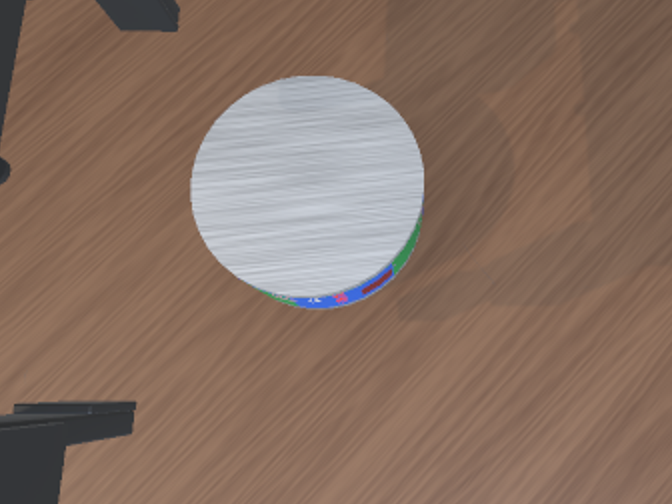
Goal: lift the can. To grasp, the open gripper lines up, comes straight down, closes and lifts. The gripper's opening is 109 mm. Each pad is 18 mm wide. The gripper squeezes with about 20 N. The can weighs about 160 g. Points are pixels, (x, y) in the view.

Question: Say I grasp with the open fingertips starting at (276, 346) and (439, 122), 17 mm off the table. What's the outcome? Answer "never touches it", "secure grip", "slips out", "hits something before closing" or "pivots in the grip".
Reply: secure grip
